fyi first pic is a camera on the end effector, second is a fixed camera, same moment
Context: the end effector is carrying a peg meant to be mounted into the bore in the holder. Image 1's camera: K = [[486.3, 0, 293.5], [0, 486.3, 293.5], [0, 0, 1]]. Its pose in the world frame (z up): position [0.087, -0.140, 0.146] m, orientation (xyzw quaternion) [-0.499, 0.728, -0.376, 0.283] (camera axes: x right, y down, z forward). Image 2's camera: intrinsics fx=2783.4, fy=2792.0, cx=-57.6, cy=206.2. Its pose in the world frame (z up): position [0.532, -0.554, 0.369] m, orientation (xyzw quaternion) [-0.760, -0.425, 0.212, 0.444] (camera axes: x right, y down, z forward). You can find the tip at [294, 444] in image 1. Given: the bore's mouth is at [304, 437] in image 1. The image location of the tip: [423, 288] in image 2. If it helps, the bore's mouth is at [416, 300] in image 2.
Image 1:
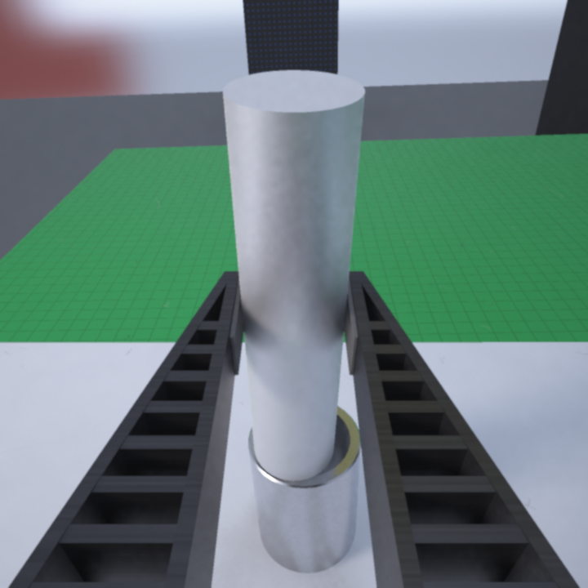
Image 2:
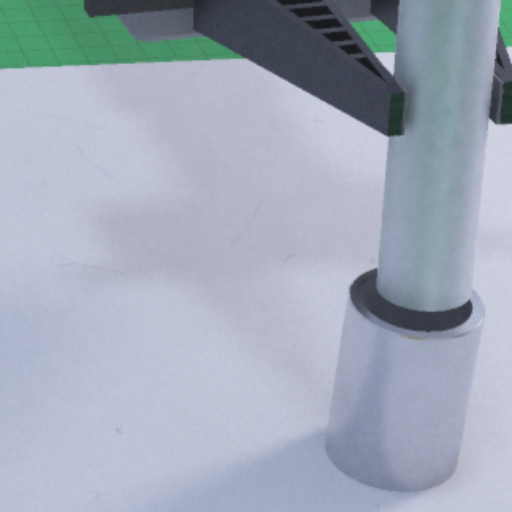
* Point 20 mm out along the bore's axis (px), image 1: [302, 383]
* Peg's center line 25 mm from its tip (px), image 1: [294, 380]
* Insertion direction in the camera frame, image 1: [0.04, 0.83, 0.56]
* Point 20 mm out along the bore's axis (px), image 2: [429, 223]
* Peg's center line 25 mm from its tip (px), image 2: [433, 186]
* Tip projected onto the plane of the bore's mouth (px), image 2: [423, 292]
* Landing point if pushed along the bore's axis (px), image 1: [294, 446]
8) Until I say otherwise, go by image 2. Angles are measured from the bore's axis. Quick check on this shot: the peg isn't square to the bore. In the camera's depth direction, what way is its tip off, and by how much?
Toward the camera, 3°
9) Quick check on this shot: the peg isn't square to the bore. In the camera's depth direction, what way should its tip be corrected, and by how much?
Away from the camera, 3°
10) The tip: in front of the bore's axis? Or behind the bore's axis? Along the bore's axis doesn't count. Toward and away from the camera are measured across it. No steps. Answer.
Behind
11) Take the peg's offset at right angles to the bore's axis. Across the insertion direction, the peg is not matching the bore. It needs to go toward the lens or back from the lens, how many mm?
Toward the lens, 4 mm.
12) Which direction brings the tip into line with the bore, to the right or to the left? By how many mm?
1 mm left
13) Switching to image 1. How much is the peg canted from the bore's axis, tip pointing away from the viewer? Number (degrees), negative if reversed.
5
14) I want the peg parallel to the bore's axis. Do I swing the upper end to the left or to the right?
Left
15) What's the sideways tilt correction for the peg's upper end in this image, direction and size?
Left, 2°
